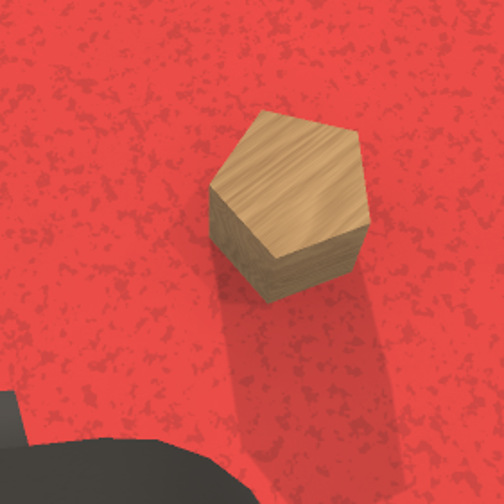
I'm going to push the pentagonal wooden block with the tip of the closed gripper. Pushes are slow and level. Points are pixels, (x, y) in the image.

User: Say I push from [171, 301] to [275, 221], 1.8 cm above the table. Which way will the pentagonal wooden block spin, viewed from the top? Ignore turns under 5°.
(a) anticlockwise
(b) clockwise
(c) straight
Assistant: c
